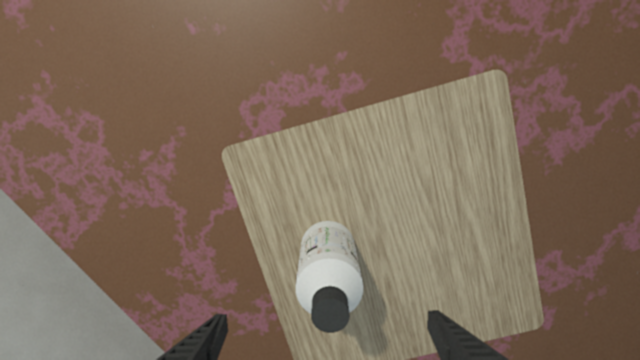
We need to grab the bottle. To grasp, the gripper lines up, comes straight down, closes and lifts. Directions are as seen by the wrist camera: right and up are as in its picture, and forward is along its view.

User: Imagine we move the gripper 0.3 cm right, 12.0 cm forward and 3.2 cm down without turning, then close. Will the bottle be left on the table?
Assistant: No.

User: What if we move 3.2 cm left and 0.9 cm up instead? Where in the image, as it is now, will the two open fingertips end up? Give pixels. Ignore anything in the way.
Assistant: [156, 302] and [354, 299]

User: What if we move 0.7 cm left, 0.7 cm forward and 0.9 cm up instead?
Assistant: [217, 296] and [407, 293]

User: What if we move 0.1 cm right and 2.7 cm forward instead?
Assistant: [243, 301] and [414, 298]

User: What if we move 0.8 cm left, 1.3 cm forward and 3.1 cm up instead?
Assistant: [218, 246] and [402, 242]

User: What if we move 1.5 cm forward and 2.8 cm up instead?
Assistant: [235, 251] and [418, 248]

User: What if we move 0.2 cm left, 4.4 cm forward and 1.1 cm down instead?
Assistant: [244, 310] and [400, 308]

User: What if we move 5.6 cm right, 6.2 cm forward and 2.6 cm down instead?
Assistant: [344, 324] and [489, 322]
